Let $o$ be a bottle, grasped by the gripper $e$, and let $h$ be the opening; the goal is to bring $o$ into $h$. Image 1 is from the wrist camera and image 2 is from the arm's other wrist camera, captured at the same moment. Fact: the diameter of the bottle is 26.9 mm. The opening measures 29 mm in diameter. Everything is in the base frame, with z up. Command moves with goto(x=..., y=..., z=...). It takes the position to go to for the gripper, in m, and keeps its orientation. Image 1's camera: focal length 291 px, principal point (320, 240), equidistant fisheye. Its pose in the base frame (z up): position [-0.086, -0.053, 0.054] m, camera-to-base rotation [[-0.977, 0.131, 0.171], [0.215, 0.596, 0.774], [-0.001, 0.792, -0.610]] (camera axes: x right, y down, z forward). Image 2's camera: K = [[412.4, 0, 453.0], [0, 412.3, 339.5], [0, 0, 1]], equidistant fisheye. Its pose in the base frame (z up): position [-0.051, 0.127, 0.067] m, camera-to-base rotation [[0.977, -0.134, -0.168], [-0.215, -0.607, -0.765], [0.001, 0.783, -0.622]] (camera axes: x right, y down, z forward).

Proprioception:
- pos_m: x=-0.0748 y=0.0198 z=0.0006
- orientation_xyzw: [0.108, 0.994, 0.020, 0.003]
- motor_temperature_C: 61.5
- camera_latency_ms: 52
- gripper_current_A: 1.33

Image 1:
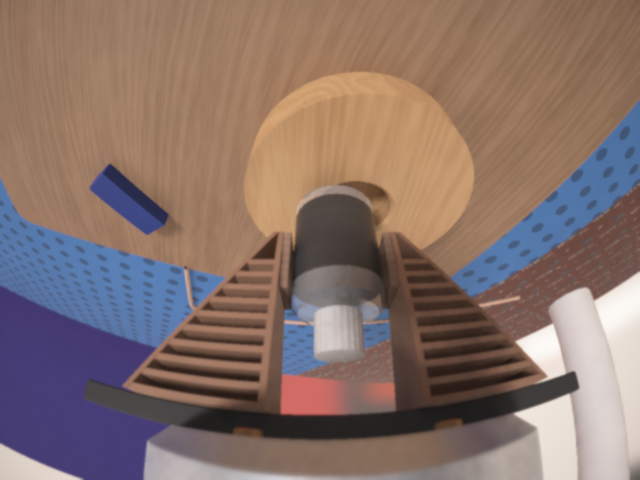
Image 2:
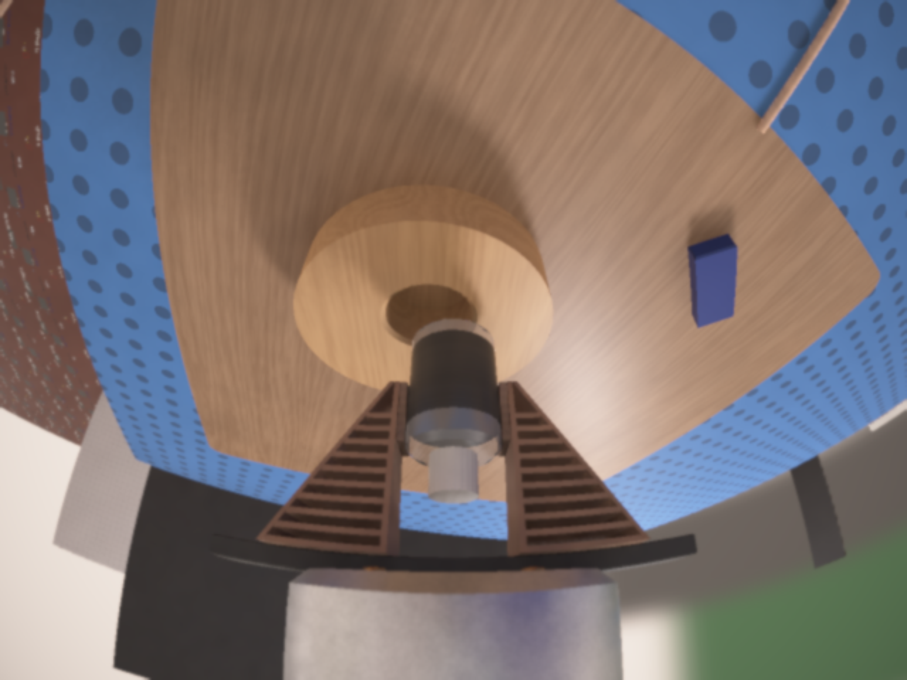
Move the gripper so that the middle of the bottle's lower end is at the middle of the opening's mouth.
goto(x=-0.0813, y=0.0275, z=-0.0038)
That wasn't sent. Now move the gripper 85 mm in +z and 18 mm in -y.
goto(x=-0.0748, y=0.0018, z=0.0856)
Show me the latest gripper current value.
1.33 A
